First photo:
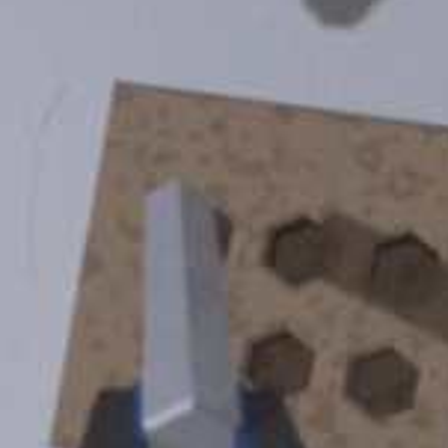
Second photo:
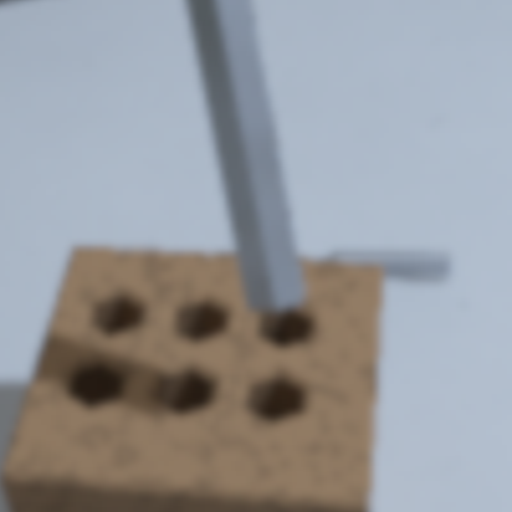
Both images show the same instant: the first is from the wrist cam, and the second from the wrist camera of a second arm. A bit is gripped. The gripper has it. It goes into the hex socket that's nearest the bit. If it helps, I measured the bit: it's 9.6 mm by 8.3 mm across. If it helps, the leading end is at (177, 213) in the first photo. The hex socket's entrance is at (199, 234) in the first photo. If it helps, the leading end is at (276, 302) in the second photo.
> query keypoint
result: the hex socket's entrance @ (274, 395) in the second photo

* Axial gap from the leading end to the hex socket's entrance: 20.1 mm
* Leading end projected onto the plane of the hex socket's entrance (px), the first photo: (198, 234)
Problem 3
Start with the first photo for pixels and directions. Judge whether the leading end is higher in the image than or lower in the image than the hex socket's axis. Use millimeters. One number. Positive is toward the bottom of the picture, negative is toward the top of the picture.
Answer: -0.1
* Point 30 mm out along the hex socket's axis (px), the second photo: (276, 249)
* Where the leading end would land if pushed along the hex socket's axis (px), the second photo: (275, 395)
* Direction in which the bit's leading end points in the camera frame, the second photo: [0.18, 0.85, 0.50]
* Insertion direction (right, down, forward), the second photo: [0.00, 0.58, 0.81]
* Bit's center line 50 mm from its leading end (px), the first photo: (185, 355)
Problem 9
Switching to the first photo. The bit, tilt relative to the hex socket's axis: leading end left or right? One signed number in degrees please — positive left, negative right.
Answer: +8
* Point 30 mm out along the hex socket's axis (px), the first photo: (166, 202)
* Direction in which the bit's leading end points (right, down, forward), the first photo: [0.04, -0.36, 0.93]
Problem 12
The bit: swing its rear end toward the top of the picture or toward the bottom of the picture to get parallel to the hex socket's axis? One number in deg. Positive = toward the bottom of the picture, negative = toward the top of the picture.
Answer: -24
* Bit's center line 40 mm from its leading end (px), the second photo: (223, 25)
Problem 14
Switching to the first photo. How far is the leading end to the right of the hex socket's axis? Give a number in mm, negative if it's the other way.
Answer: -0.1
